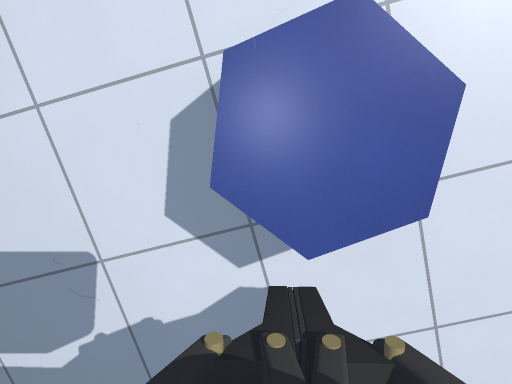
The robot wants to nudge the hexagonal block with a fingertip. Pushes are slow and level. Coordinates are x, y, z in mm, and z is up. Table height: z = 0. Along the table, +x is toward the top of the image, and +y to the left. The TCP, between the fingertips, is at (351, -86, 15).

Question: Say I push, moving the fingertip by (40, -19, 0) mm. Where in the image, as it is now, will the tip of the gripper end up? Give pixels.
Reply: (356, 193)

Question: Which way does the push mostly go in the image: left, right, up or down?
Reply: up

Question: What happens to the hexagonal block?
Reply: It slides, and turns counterclockwise by about 15° (seen from above).

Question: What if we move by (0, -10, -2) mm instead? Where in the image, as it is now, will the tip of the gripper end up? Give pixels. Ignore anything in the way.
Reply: (321, 303)
